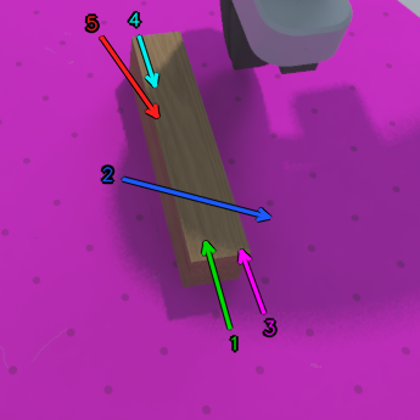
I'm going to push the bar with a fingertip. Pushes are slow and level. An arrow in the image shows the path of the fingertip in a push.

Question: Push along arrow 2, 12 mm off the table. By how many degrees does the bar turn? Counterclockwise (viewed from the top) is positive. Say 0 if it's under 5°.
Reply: 36
